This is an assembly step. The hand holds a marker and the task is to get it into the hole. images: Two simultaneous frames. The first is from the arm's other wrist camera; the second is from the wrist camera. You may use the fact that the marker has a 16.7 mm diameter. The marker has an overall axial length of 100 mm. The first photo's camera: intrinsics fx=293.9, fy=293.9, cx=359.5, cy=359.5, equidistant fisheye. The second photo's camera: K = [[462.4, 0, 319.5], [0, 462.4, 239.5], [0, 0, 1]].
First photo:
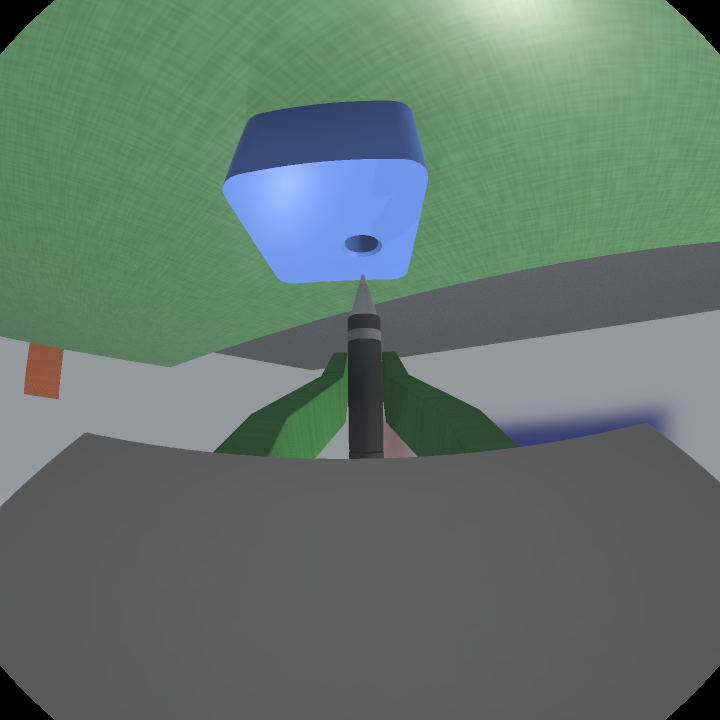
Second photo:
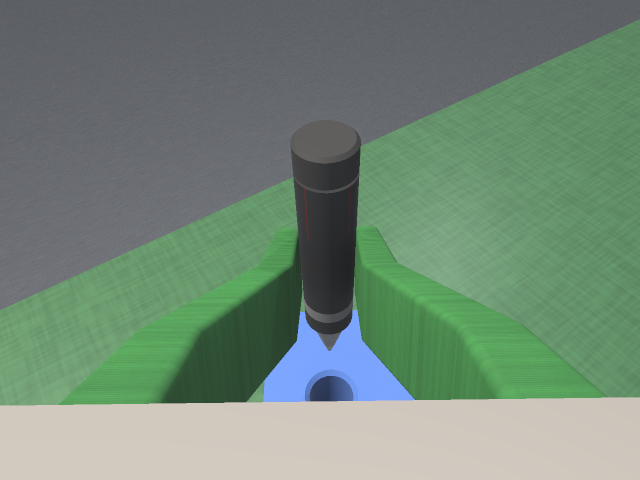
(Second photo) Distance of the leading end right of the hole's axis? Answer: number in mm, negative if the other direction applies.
-0.5
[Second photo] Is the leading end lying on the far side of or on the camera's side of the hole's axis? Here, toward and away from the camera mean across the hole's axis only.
far side
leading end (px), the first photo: [363, 275]
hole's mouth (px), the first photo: [361, 246]
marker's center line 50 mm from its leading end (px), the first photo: [364, 366]
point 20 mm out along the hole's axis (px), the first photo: [362, 281]
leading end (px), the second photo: [329, 349]
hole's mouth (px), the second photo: [331, 394]
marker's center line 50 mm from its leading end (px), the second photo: [328, 270]
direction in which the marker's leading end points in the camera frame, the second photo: [0.02, 0.67, 0.74]
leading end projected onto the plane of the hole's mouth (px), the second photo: [329, 359]
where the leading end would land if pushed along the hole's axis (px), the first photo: [362, 261]
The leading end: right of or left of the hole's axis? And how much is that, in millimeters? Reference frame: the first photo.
right, 0.5 mm
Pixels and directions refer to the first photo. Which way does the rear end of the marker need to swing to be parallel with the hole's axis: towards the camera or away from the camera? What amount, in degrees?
0 deg
